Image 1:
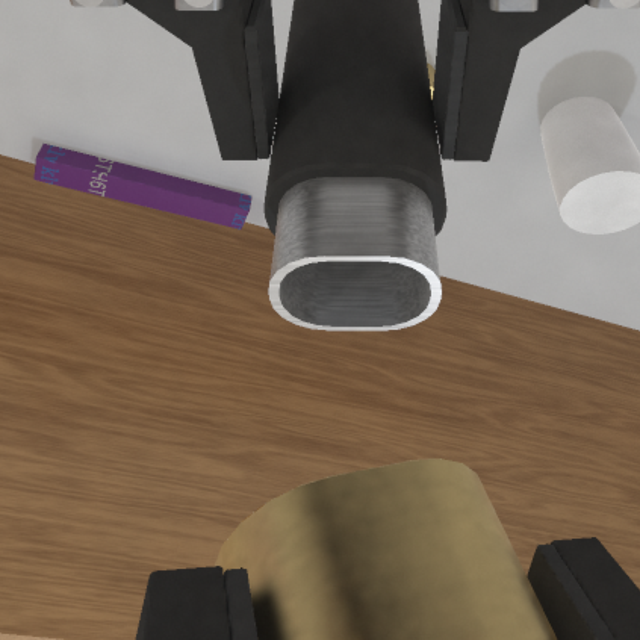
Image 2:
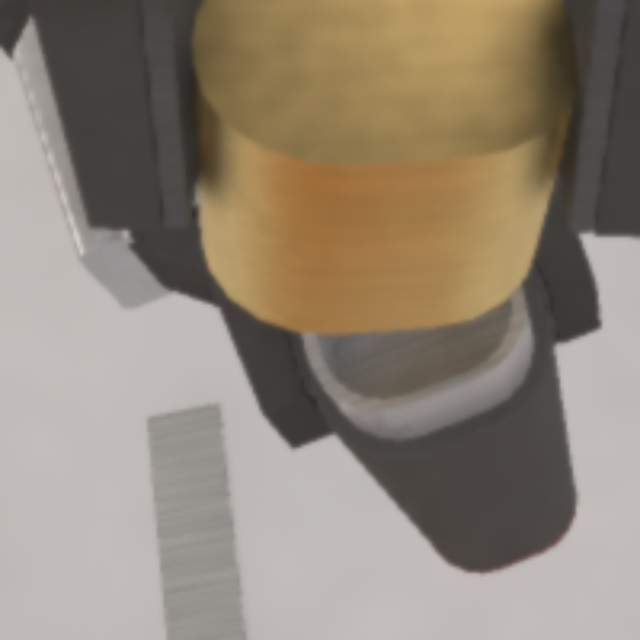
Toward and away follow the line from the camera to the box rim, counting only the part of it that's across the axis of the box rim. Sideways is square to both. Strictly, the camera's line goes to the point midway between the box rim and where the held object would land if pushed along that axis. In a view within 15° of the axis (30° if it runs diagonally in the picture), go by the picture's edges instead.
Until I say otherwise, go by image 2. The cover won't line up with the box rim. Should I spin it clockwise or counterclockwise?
Spin it 11° counterclockwise.
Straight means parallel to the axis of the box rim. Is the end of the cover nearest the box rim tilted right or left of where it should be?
left
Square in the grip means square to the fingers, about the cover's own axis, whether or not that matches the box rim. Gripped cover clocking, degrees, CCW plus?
+8°
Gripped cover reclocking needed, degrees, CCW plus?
-8°
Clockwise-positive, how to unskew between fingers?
+8°
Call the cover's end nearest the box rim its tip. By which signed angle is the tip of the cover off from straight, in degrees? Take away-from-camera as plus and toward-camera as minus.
-10°
